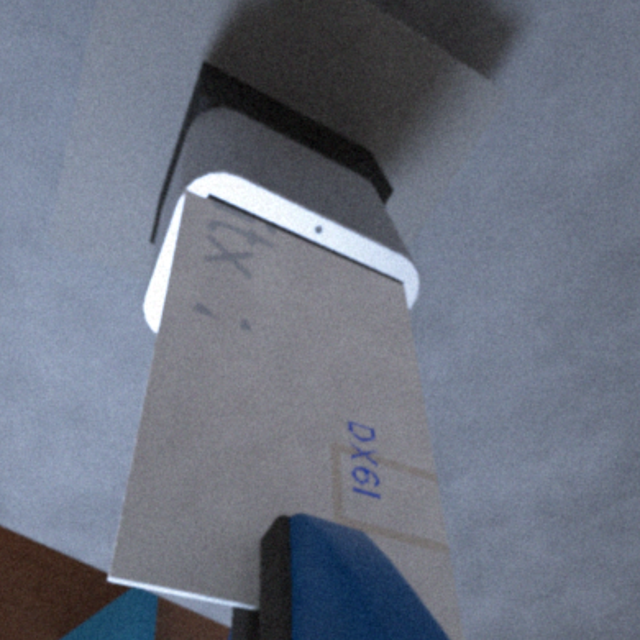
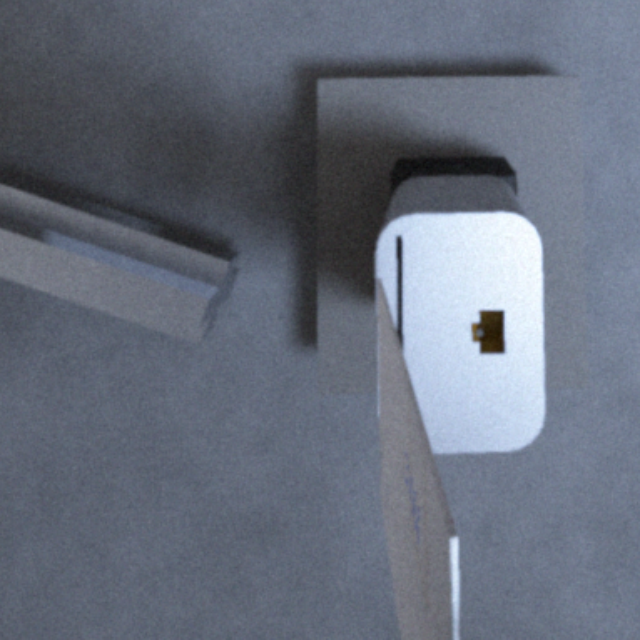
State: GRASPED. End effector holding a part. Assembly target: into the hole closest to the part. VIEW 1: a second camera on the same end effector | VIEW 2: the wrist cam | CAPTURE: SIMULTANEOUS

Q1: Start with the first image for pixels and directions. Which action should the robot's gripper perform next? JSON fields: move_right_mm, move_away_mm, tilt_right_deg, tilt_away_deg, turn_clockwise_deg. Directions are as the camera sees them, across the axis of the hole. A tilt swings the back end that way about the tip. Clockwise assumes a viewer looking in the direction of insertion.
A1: {"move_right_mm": 2.0, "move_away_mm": 7.3, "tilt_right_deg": 7, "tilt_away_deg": -9, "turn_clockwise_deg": 0}
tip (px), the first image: (302, 241)
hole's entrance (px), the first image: (311, 243)
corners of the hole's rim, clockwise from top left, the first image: (211, 193), (402, 281), (399, 286), (208, 200)
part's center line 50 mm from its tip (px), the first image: (304, 415)
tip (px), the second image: (380, 385)
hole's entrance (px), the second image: (400, 334)
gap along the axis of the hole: 14.0 mm
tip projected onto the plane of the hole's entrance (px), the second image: (385, 357)
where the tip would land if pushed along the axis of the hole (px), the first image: (296, 216)
